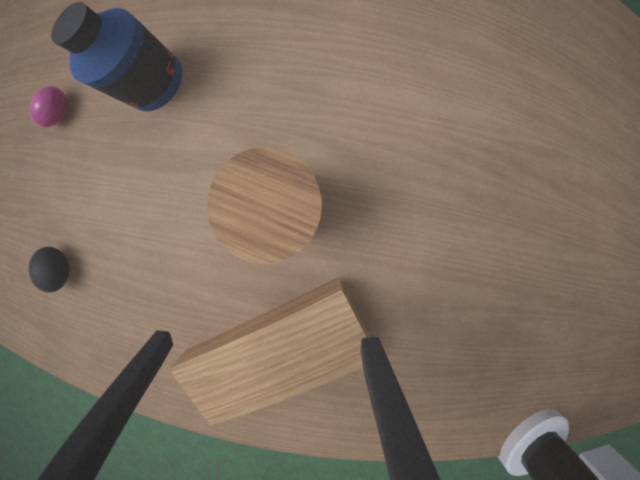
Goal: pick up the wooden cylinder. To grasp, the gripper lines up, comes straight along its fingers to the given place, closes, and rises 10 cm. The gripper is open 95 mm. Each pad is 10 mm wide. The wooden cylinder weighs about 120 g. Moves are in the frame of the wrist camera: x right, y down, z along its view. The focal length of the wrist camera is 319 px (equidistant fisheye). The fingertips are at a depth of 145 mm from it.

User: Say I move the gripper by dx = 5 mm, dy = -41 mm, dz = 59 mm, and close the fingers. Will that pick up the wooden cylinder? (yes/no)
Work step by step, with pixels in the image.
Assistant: Open fingertips: (214, 254) and (358, 254)
Their height above the table: 34 mm
Way in: clear.
Between the pads: nothing. They close 2 mm to the side of it.
Answer: no

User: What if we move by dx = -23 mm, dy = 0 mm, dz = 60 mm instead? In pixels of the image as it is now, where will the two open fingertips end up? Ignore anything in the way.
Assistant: (179, 311) and (314, 316)
